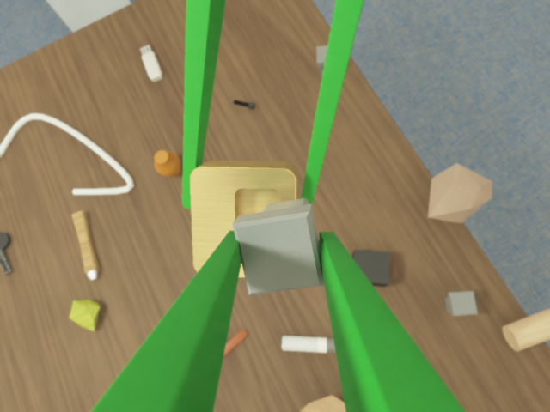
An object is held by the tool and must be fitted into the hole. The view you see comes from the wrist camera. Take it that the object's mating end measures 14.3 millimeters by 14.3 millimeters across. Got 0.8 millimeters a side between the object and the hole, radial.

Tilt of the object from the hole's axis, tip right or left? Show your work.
Tip at (290, 222)
20 mm back along its center line: (282, 243)
If it were straight, that would be at (286, 243)
The difference has a component of 3.8 px left
At about 3.65 px/mm, that's 3.8 / 3.65 = 1.0 mm
Its tail end leans asin(1.0 / 20) = 3° that way, so its tip points right
Answer: right
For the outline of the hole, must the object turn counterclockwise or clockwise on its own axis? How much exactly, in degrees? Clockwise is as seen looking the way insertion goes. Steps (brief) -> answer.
Across its tip, its midline runs from (268, 226) to (312, 219)
Matched to the hole, that would run from (268, 221) to (312, 223)
So it's rolled about 12° counterclockwise
Answer: clockwise, 12 degrees
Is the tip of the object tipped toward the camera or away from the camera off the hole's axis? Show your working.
Tip at (290, 222)
20 mm back along its center line: (282, 243)
If it were straight, that would be at (286, 243)
The difference has a component of 1.8 px away from the camera
At about 3.45 px/mm, that's 1.8 / 3.45 = 0.5 mm
Its tail end leans asin(0.5 / 20) = 1° that way, so its tip points toward the camera
Answer: toward
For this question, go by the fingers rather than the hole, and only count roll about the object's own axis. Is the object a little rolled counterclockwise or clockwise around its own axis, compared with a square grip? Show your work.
Across its tip, its midline runs from (268, 226) to (312, 219)
Square in the fingers, that would run from (268, 221) to (312, 223)
So it's rolled about 12° counterclockwise
Answer: counterclockwise
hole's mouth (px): (257, 211)
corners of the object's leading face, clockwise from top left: (264, 204), (308, 197), (316, 240), (273, 246)
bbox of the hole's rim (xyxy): [234, 188, 280, 234]
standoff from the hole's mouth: 11.2 mm
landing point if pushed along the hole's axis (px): (291, 213)
